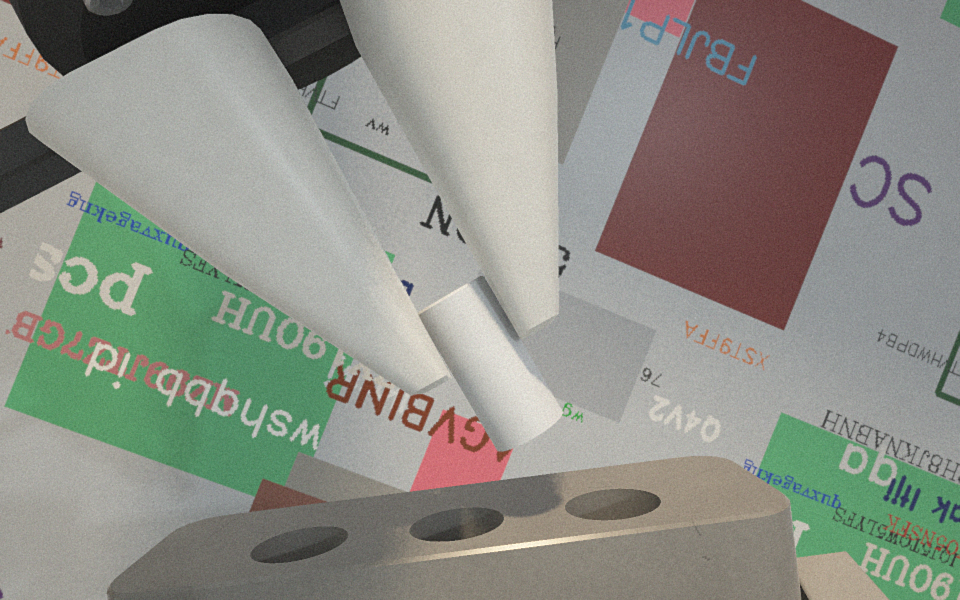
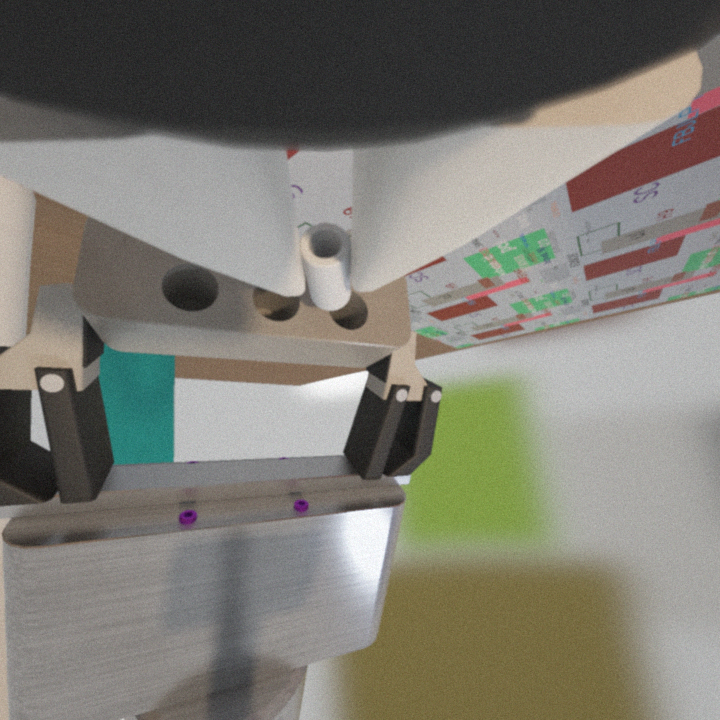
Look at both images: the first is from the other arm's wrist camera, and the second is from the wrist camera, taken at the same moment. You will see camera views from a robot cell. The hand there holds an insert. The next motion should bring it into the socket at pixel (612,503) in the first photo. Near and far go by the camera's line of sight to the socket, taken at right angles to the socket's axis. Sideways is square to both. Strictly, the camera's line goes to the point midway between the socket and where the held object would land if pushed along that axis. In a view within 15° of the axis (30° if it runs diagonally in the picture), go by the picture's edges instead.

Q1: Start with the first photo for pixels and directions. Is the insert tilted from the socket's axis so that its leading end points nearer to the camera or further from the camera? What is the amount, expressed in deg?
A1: 3° further
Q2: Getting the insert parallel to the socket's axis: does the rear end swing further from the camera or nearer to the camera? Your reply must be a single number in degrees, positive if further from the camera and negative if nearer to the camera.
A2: +3
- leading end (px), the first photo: (529, 430)
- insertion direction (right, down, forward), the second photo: [-0.41, 0.26, 0.88]
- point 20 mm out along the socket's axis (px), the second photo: (380, 278)
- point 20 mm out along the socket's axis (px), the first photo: (594, 355)
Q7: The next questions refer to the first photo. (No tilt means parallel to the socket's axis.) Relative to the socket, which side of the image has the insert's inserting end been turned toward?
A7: Right
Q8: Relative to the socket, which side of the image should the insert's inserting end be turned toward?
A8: Left
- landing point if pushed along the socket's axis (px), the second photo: (316, 309)
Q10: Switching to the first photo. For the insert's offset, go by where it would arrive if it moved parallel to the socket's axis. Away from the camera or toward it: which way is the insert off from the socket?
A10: toward
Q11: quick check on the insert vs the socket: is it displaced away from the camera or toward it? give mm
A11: toward the camera, 2.5 mm
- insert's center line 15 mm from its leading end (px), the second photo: (326, 260)
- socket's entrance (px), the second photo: (348, 309)
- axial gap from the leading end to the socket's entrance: 11.5 mm
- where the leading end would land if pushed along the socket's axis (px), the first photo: (540, 516)
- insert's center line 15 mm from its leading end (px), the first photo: (472, 332)
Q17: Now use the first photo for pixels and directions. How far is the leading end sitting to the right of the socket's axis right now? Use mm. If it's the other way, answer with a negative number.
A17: -9.7
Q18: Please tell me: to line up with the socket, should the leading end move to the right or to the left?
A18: right
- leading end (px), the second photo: (330, 292)
